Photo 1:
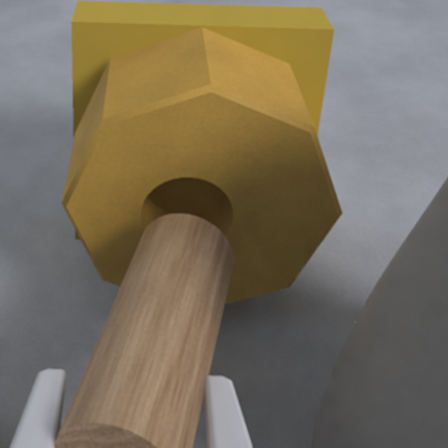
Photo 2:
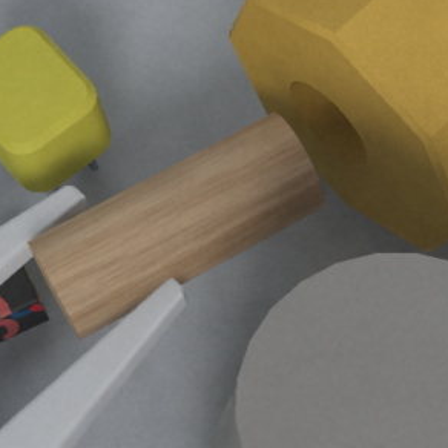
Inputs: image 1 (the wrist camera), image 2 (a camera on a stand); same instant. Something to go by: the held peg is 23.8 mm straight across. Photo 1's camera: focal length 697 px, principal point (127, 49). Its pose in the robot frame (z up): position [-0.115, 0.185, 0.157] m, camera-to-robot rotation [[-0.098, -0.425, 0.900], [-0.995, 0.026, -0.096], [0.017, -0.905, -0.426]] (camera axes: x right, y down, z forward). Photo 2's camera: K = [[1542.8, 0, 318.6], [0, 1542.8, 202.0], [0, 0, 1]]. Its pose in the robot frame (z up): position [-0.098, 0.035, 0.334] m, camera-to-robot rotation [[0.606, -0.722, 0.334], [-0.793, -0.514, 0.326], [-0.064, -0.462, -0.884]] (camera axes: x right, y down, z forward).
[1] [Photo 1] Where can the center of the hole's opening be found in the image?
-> (186, 215)

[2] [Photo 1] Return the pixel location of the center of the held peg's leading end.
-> (186, 253)

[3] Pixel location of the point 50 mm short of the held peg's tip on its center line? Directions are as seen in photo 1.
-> (131, 422)

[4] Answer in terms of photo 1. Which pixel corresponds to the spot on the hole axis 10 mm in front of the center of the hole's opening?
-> (188, 241)

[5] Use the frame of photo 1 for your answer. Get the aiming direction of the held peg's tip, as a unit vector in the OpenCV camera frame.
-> [0.28, -0.38, 0.88]

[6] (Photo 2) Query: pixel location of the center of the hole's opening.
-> (328, 123)

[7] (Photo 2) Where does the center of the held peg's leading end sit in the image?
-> (297, 160)

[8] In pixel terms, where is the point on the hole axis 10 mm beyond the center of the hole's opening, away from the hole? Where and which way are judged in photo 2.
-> (295, 152)

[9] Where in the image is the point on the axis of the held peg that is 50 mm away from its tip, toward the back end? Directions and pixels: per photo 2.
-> (96, 268)

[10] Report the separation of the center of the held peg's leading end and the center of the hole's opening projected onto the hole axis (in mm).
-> 9.6 mm

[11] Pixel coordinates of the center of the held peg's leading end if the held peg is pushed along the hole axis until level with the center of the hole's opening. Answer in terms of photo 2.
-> (328, 132)

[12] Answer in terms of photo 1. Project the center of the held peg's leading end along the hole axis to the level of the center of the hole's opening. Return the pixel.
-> (185, 227)

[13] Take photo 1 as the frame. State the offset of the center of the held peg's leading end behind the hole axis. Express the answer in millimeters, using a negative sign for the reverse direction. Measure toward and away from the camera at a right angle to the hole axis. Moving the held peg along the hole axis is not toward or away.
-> 4.1

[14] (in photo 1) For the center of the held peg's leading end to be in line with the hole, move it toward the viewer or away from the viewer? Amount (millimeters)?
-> Toward, 4.1 mm

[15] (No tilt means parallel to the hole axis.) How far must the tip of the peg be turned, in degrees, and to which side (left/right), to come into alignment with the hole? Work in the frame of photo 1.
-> 14.1 degrees, left

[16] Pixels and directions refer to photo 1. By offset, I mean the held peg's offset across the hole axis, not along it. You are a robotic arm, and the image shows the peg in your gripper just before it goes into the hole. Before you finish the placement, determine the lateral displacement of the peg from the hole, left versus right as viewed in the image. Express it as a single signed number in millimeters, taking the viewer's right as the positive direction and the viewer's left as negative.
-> -0.7 mm

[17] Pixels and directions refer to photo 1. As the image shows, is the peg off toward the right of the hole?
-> No

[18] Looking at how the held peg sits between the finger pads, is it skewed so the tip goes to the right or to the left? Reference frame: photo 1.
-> Right

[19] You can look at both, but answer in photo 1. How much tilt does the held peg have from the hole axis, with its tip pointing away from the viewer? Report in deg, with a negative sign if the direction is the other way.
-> 2.8

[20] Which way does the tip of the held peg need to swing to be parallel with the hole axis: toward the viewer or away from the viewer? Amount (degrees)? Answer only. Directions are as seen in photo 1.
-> Toward, 2.8 deg

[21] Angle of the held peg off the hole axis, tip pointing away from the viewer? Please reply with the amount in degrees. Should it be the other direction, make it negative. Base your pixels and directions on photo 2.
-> -4.8

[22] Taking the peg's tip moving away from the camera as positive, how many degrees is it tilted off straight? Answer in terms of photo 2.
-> -4.8°

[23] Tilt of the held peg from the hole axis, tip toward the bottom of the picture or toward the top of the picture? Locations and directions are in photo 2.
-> Down

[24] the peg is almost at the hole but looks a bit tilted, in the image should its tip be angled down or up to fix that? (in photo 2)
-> its tip should be angled up.

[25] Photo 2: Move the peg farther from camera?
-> No

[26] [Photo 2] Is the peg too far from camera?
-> Yes
